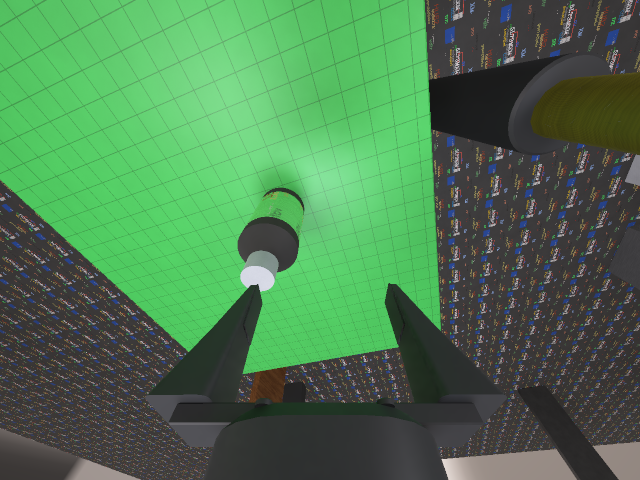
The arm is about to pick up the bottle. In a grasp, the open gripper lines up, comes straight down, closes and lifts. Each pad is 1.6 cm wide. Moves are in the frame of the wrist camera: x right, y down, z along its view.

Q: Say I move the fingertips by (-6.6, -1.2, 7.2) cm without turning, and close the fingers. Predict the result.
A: It's held firmly, and lifts cleanly.

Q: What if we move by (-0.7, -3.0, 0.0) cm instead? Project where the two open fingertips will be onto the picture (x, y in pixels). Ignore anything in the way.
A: (248, 241) and (373, 240)

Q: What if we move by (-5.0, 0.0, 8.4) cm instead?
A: (232, 272) and (307, 272)
